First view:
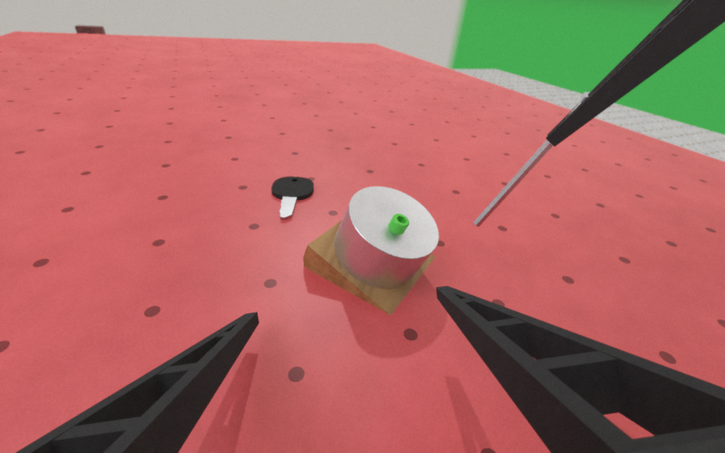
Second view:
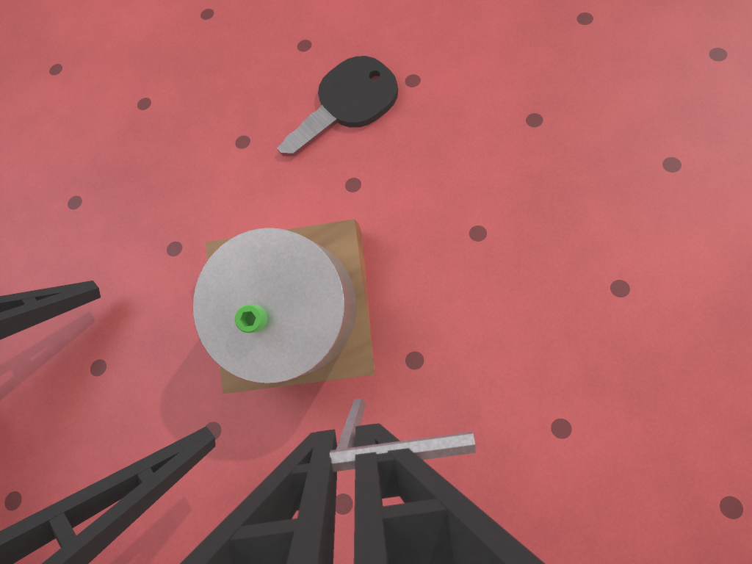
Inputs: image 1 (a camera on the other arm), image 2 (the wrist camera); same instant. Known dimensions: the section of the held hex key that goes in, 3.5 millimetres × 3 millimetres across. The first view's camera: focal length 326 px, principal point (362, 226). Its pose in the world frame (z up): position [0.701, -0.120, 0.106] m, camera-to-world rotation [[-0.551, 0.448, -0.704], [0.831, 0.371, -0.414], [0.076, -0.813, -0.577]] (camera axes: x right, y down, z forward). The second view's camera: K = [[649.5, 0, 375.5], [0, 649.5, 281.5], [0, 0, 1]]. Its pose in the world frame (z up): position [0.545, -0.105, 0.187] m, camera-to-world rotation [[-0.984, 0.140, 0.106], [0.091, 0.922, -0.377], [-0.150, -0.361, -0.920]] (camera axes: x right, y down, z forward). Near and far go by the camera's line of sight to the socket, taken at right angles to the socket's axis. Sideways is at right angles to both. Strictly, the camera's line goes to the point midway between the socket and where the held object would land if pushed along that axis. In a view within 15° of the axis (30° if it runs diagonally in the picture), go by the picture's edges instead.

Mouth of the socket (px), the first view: (401, 219)
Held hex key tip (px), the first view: (476, 224)
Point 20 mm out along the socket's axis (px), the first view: (423, 182)
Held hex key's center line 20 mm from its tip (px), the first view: (506, 190)
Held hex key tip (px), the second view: (358, 404)
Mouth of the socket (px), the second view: (248, 318)
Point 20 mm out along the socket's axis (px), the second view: (221, 318)
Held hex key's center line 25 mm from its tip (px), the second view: (353, 421)
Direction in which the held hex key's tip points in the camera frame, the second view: [0.02, 0.04, 1.00]
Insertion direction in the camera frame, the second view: [0.11, 0.06, 0.99]
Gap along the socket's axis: 2.3 mm
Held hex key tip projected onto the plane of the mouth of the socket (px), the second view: (360, 403)
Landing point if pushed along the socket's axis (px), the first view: (473, 227)
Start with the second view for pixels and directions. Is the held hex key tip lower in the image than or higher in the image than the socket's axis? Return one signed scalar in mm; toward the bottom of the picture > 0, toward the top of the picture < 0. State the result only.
21.5
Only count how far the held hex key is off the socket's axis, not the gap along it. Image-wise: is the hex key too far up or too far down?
Too far down
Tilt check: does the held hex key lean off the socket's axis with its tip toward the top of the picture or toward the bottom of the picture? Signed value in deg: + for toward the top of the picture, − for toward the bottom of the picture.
1
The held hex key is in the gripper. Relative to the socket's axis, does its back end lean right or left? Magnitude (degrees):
6 degrees right
